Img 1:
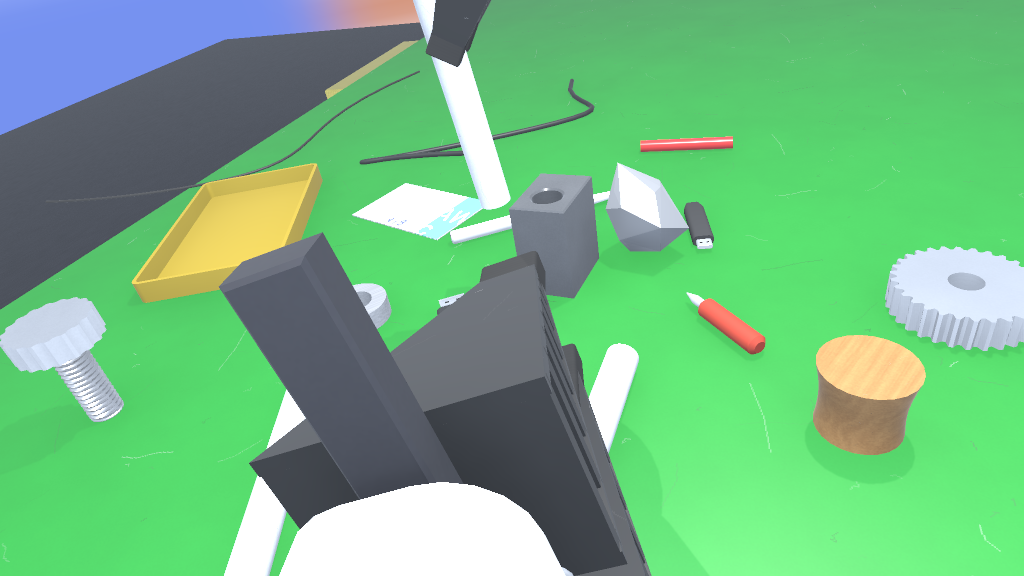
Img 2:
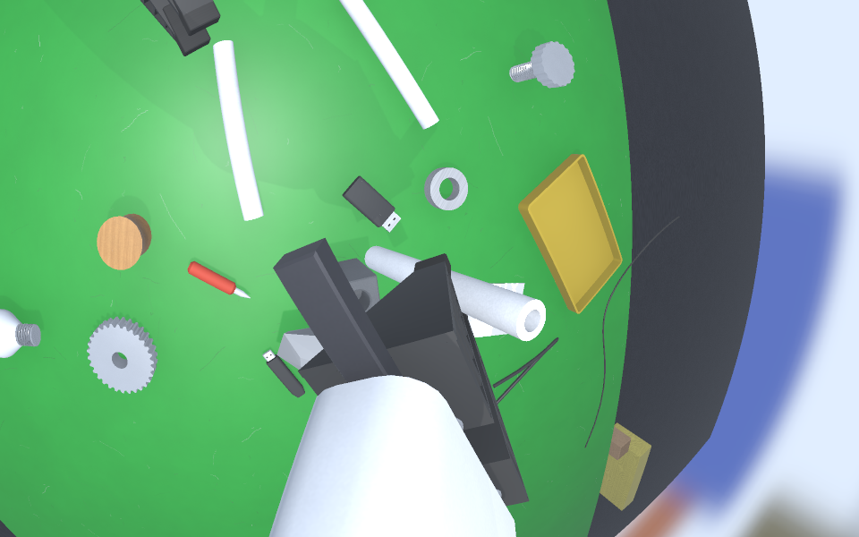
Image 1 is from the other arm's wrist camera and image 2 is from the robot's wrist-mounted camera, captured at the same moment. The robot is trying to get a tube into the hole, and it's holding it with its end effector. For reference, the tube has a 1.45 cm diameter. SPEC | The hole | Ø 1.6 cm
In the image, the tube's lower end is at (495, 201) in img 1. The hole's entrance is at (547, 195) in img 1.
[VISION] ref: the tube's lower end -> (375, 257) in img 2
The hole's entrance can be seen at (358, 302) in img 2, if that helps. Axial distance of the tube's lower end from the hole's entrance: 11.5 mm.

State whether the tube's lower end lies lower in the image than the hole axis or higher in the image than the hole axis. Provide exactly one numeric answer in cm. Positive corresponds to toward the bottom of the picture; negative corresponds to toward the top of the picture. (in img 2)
-3.13
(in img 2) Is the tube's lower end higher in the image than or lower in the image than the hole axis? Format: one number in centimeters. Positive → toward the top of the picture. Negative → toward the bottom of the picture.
+3.13
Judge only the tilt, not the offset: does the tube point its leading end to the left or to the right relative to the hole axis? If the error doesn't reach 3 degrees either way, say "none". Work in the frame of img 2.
Left
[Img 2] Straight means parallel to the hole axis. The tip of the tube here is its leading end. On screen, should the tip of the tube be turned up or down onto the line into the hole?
up
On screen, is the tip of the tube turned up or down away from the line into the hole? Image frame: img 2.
down
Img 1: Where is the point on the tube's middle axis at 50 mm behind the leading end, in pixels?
(463, 99)
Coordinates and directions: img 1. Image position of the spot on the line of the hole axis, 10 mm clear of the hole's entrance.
(544, 177)
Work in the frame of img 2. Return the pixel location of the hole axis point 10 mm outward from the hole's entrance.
(363, 307)
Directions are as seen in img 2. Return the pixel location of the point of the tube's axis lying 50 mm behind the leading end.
(417, 274)
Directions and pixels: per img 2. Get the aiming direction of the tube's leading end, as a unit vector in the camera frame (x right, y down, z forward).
[-0.53, -0.19, 0.83]
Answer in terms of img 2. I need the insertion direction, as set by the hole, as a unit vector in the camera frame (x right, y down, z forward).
[-0.44, -0.25, 0.86]
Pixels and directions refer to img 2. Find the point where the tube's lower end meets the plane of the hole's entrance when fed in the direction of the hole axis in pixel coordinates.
(370, 253)
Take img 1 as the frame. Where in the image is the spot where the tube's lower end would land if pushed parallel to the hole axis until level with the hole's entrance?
(499, 223)
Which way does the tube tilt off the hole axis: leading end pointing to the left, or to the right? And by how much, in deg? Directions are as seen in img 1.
Right, 7 degrees
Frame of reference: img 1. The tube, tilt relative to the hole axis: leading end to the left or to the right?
Right
